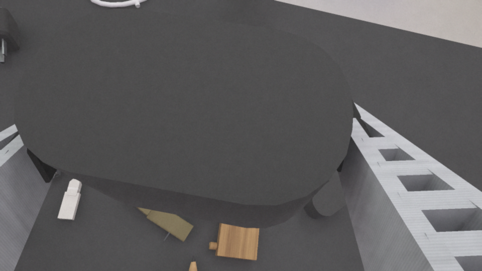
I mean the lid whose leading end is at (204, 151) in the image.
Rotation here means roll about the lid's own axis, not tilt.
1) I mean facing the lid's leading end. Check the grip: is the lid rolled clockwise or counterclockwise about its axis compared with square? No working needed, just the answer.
counterclockwise
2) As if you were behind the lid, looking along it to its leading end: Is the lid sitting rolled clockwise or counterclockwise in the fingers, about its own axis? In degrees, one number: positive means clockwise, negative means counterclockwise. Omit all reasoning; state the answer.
12.6
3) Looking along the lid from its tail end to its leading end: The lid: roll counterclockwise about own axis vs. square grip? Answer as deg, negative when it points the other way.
-12.6
